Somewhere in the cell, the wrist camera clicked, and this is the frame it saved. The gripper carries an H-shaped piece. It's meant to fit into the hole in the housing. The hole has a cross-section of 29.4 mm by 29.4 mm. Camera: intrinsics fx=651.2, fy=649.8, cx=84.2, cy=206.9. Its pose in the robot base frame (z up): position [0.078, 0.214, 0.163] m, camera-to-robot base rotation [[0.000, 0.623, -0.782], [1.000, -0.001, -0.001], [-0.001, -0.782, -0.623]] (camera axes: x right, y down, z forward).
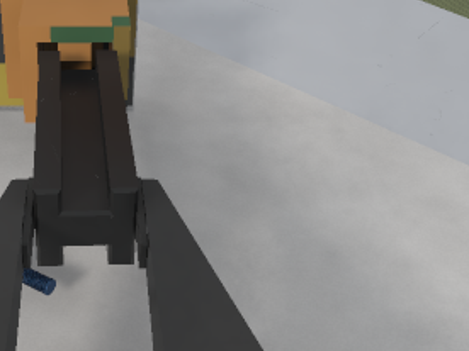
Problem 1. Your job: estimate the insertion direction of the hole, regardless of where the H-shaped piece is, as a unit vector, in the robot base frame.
[-1.00, 0.00, 0.00]
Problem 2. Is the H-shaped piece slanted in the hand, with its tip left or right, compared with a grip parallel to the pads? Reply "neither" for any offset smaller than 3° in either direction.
neither
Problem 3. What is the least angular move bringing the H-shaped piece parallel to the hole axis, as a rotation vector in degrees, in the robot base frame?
[0, 0, -2]
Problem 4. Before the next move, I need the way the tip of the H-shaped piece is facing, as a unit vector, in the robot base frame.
[-1.00, -0.03, 0.01]
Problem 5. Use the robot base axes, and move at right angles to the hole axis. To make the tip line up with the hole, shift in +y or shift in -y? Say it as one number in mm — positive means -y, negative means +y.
1
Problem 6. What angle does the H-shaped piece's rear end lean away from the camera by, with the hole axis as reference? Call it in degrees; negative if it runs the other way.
0
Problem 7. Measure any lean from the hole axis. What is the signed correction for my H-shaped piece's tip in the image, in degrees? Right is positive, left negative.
2°
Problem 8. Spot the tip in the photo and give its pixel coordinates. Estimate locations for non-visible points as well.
(78, 84)
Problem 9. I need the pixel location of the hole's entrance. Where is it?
(75, 76)
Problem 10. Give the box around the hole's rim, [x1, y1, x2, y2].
[37, 42, 112, 108]
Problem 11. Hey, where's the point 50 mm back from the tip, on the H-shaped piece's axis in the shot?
(82, 156)
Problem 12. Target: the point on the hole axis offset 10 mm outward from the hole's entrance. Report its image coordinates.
(74, 88)
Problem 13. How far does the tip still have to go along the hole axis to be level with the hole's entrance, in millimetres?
8 mm
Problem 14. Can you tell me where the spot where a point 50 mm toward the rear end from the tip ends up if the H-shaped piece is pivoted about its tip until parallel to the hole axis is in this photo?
(77, 155)
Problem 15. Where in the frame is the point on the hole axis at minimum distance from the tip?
(74, 87)
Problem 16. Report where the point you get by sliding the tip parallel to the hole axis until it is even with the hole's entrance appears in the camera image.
(78, 74)
